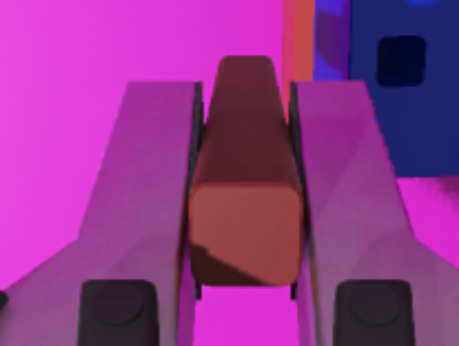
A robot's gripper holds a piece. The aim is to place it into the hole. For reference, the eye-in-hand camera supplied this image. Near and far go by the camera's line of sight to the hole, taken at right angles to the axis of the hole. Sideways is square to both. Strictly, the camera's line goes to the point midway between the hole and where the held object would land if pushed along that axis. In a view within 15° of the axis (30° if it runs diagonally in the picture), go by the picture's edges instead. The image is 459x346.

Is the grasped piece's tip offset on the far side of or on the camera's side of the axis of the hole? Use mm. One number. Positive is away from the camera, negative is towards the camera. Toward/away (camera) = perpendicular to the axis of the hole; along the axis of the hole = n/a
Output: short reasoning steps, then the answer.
Tip at [246, 82], hole at [401, 61]
Gap along the axis ≈ 14.9 mm
Pushed straight in, it lands at [236, 73]
Its miss has a component of 142.2 px towards the camera
Scale that way ≈ 4.22 px/mm
Offset = 142.2 / 4.22 = 33.7 mm
Final answer: -33.7
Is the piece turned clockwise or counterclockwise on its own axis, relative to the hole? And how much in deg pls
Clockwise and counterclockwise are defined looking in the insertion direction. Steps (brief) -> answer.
Across its tip, its midline runs from [218, 82] to [273, 82]
Matched to the hole, that would run from [218, 82] to [273, 82]
So it's rolled about 0°
Final answer: 0°
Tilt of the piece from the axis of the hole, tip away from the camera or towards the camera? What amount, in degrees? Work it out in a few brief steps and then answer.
Tip at [246, 82]
50 mm back along its center line: [246, 150]
If it were straight, that would be at [296, 131]
The difference has a component of 36.1 px towards the camera
At about 6.92 px/mm, that's 36.1 / 6.92 = 5.2 mm
Its tail end leans asin(5.2 / 50) = 6° that way, so its tip points away from the camera
Final answer: 6° away
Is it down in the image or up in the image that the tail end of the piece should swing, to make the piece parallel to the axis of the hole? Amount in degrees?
6° up
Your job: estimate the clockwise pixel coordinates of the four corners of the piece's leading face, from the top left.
[218, 55], [274, 55], [273, 109], [218, 109]
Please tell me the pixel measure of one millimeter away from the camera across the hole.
4.1
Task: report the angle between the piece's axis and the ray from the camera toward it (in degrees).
11
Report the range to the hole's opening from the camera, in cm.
17.4 cm
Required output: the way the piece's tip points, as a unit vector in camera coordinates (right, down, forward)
[0.00, -0.31, 0.95]
